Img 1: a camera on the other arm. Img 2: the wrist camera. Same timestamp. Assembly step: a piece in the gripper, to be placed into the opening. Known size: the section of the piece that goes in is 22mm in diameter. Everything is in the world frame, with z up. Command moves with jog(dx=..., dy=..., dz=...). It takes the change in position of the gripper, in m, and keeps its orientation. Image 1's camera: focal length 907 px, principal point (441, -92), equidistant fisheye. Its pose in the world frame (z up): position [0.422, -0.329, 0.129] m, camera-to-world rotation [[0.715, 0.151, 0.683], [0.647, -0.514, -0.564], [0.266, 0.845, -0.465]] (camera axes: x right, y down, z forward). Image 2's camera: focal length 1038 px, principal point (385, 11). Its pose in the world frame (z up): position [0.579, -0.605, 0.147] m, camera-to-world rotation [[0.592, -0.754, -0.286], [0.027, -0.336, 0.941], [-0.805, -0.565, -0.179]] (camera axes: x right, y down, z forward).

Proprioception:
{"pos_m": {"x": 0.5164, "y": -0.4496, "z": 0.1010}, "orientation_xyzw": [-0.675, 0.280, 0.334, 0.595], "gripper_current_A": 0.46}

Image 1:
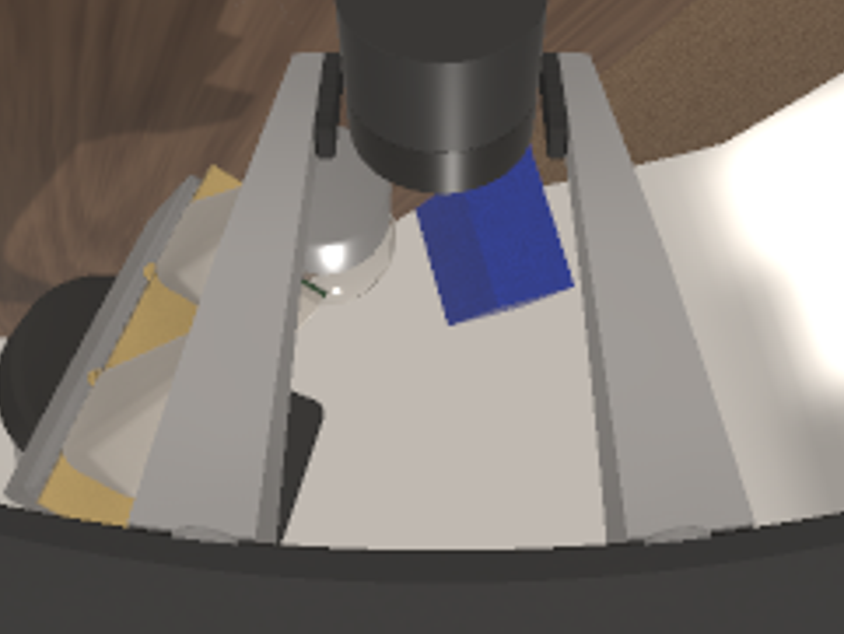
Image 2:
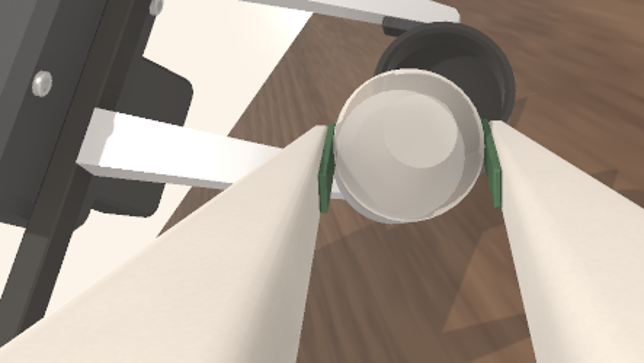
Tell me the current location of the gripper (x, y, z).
{"x": 0.5164, "y": -0.4496, "z": 0.1010}
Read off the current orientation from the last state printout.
[-0.675, 0.280, 0.334, 0.595]
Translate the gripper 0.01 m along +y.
jog(dx=0.0000, dy=0.0100, dz=0.0000)
